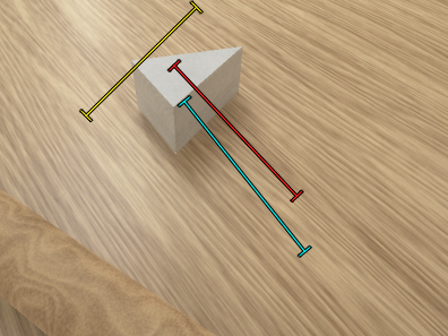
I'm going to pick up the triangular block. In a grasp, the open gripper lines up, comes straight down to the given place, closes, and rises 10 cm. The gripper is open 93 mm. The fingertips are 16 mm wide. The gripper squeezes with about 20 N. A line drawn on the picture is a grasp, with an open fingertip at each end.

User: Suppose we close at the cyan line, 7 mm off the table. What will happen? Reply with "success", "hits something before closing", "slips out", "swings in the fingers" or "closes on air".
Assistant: hits something before closing
